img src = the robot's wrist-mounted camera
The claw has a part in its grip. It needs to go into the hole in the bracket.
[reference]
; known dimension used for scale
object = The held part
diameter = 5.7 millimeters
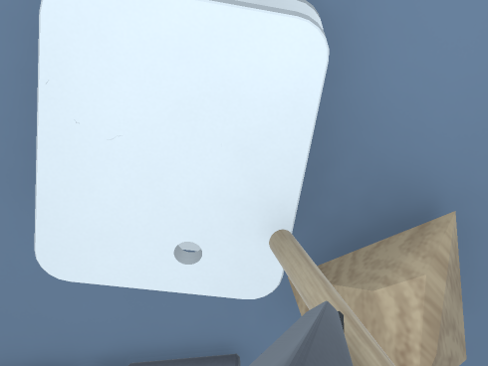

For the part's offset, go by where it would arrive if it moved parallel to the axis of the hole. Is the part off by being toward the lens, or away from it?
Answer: Toward the lens, 8 mm.
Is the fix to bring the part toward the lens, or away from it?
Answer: Away from the lens, 8 mm.
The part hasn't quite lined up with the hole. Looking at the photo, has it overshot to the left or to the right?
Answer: It has overshot to the right.
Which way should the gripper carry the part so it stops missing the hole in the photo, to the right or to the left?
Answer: It should carry it to the left.
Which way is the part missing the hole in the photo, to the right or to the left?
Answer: It's missing it to the right.
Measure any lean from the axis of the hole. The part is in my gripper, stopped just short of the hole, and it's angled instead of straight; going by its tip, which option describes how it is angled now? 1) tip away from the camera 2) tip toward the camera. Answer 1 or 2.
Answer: 1
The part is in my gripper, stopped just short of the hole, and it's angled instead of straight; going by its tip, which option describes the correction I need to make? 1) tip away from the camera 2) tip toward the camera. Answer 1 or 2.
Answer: 2
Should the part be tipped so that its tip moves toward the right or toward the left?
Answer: Its tip should move toward the right.
